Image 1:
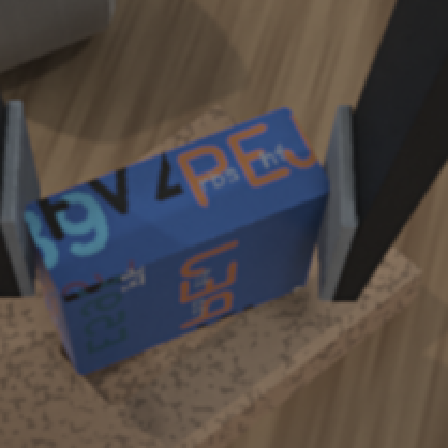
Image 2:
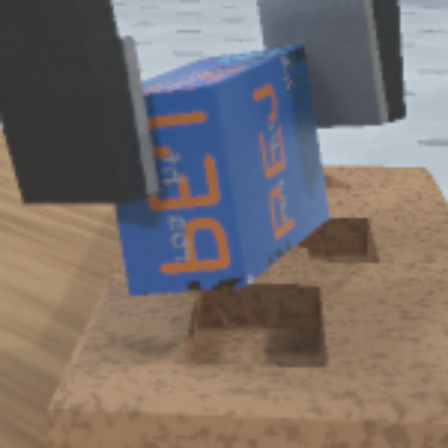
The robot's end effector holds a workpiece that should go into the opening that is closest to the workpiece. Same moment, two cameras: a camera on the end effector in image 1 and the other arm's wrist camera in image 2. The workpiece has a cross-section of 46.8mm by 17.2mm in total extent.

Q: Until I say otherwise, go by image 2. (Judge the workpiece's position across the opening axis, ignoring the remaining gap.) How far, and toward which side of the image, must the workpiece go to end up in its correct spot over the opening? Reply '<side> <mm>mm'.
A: right 3.2mm

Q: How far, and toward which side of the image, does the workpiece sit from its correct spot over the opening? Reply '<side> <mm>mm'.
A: left 3.2mm

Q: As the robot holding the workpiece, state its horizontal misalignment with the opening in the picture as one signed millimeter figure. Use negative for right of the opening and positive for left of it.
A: +3.2 mm

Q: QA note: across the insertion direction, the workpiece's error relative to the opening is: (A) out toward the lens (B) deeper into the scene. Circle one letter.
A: B

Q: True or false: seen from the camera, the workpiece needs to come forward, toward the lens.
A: True

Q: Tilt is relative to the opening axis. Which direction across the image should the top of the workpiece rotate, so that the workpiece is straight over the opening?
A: Right

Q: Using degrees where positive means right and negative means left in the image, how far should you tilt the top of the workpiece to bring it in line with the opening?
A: 9.5°
